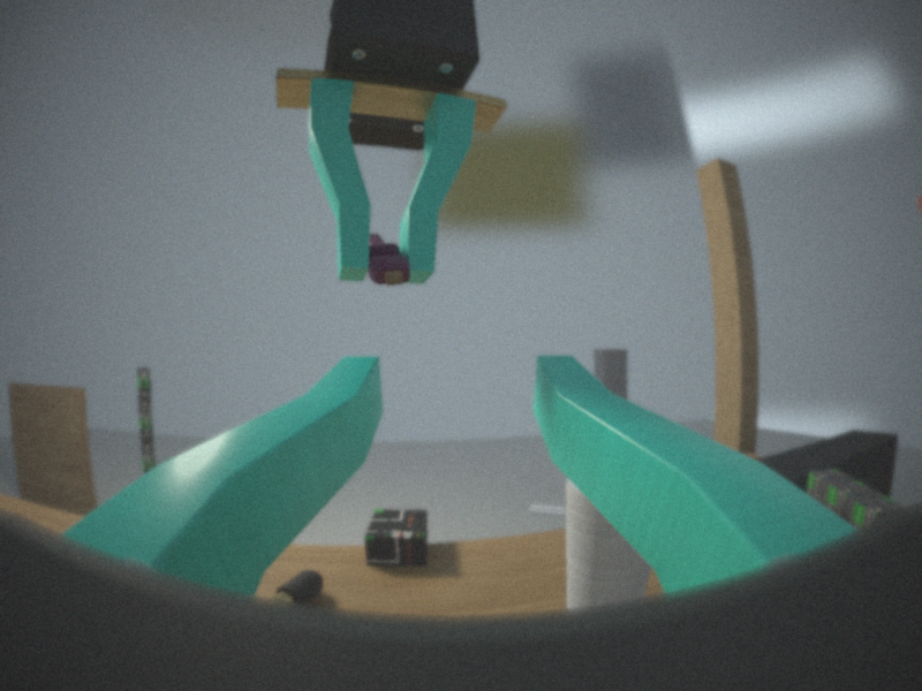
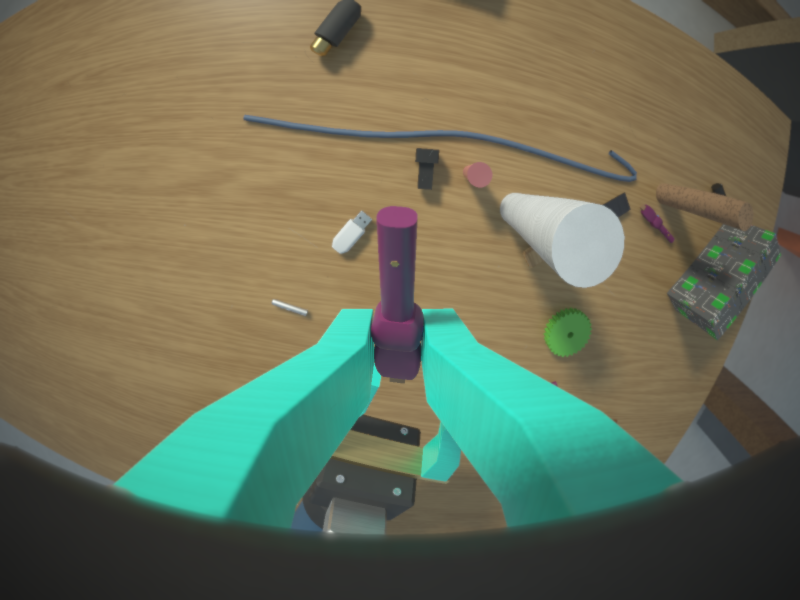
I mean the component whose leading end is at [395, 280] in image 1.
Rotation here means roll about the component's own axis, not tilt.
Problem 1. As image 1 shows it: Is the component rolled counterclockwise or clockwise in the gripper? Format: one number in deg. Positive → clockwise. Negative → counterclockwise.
-8

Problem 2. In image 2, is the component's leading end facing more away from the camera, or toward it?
Away
